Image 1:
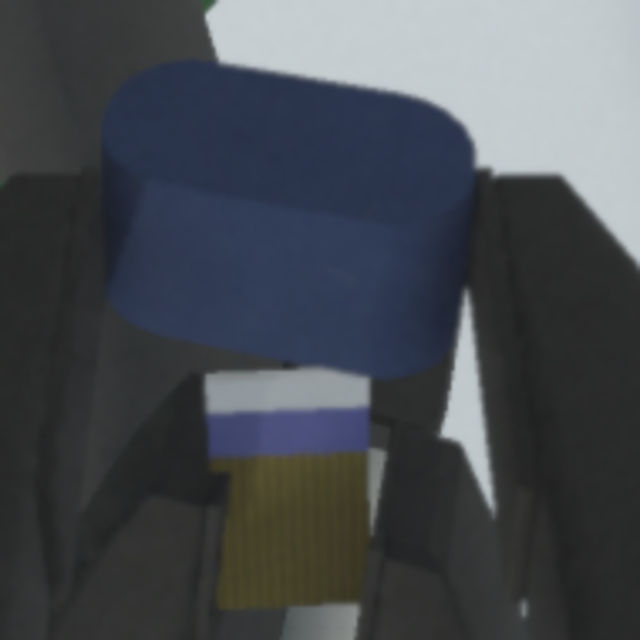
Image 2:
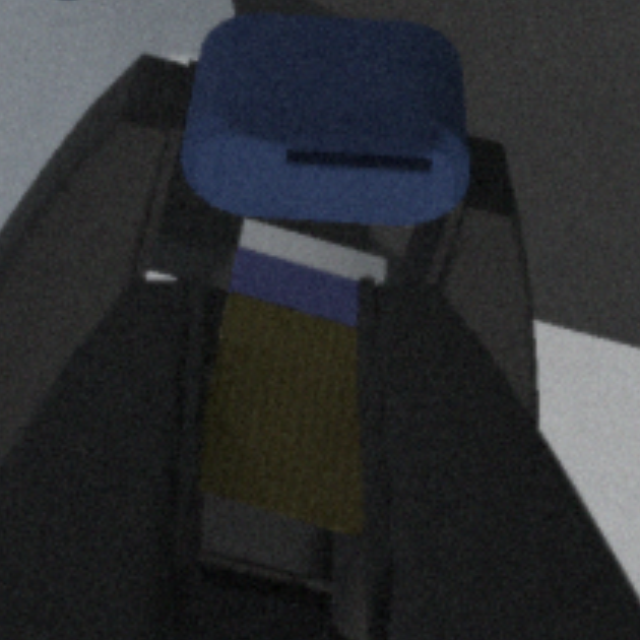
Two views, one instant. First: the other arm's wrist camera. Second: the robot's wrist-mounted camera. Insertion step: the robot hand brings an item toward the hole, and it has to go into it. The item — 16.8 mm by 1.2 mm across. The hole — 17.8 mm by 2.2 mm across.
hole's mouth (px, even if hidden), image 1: (246, 268)
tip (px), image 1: (286, 374)
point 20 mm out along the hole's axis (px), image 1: (241, 417)
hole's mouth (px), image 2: (358, 162)
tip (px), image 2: (314, 242)
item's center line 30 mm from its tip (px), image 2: (278, 490)
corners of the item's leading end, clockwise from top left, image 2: (245, 218), (386, 259), (383, 265), (242, 224)
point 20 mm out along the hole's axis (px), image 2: (355, 298)
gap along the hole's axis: 11.9 mm
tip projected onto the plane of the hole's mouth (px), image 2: (318, 164)
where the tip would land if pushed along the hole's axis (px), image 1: (291, 283)
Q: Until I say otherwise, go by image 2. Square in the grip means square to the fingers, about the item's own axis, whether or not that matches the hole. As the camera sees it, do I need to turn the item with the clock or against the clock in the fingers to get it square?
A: against
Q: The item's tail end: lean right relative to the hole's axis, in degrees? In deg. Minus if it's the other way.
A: -4
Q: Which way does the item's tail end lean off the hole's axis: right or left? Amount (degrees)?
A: left, 4°
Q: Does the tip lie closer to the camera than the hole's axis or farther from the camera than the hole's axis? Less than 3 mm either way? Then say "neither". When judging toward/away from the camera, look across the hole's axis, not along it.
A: neither
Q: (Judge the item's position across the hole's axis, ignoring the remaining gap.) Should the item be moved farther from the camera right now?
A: No
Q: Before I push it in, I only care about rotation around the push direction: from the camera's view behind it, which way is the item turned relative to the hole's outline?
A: Clockwise
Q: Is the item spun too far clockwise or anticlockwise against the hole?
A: clockwise
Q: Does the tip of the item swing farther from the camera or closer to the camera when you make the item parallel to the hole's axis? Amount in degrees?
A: 0°
